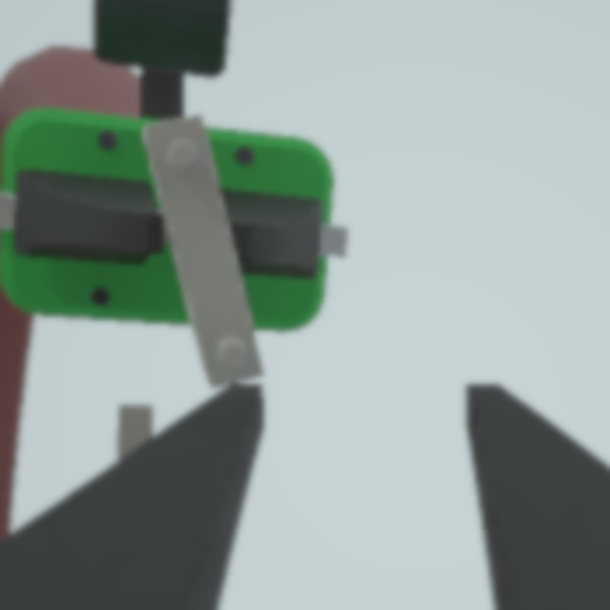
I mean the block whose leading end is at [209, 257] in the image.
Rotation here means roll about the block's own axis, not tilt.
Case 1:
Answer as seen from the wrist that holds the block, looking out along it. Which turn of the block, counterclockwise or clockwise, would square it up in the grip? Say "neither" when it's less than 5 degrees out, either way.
counterclockwise
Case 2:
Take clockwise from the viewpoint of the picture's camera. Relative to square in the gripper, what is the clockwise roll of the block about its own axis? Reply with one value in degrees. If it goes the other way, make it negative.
-17
